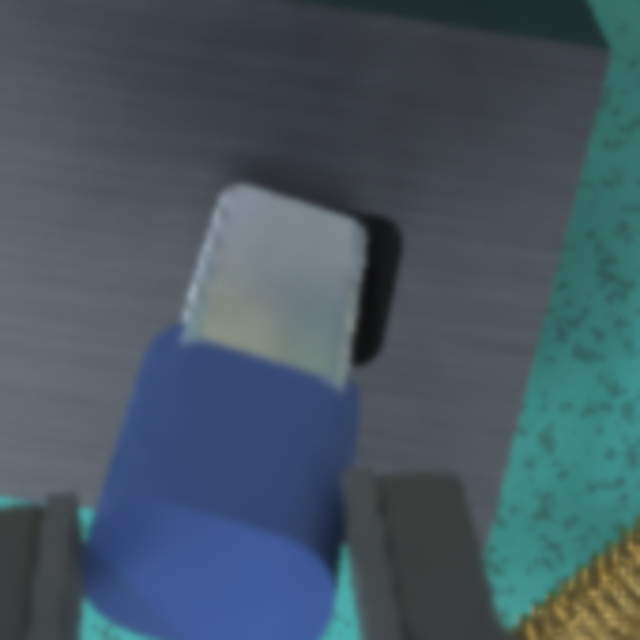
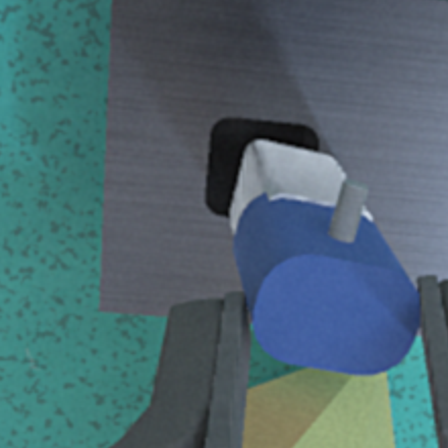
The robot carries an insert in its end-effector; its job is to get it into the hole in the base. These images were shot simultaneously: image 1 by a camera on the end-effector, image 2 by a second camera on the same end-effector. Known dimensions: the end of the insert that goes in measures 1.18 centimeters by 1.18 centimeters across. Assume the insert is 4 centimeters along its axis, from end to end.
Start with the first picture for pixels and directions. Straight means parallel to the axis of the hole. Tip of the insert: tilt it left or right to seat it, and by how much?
Left by 5°
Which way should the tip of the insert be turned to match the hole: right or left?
Left
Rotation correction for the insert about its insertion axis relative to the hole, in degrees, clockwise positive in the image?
-8
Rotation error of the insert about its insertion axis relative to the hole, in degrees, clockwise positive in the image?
+8
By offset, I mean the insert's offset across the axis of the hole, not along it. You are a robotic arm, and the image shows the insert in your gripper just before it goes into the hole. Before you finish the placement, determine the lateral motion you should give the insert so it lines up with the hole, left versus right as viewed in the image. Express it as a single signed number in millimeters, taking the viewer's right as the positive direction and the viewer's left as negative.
+2.6 mm
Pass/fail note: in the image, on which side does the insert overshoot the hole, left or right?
Left
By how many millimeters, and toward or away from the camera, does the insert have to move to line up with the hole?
2.4 mm away from the camera.
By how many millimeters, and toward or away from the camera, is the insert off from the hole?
2.4 mm toward the camera.
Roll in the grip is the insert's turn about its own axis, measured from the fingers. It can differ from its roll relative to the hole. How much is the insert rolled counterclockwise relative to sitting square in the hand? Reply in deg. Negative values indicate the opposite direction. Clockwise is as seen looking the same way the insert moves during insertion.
-20
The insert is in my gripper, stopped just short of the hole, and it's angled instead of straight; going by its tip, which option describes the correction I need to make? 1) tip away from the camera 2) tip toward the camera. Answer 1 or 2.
1
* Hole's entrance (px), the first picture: (310, 285)
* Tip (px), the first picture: (278, 262)
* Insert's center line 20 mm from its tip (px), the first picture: (246, 404)
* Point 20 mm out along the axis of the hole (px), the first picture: (310, 397)
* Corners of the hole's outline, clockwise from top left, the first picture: (239, 193), (409, 218), (378, 372), (215, 348)
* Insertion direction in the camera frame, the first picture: [0.04, -0.52, 0.85]
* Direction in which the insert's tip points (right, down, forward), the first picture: [0.13, -0.62, 0.77]
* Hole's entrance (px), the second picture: (261, 171)
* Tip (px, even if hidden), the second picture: (283, 192)
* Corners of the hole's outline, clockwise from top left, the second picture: (211, 114), (322, 125), (308, 224), (202, 215)
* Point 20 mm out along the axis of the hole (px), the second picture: (265, 245)
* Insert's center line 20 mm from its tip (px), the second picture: (307, 245)
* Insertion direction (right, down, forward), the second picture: [-0.09, -0.51, 0.85]
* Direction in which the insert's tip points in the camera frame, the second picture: [-0.18, -0.39, 0.90]
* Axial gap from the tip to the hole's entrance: 1.2 mm
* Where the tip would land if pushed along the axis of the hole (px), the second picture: (282, 188)
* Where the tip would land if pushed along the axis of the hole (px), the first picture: (278, 256)
